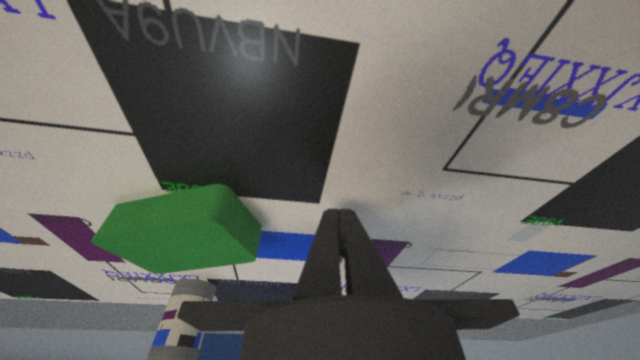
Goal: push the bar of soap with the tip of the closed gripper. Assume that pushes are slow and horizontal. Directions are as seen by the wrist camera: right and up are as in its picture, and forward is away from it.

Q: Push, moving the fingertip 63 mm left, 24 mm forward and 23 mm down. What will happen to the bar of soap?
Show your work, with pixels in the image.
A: The push goes from (338, 212) to (239, 242).
In the image, it goes mostly left.
The center of mass is at (186, 233). Projected to the push's height, it's at (184, 237).
The push's line passes below the center of mass.
Pushing left, below the center of mass, turns it clockwise.
Answer: It slides, and turns clockwise by about 15° (seen from above).

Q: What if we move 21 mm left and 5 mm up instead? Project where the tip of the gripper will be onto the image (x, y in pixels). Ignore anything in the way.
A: (299, 204)

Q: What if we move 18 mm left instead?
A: (305, 212)

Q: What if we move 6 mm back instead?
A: (339, 214)

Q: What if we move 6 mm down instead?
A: (338, 224)
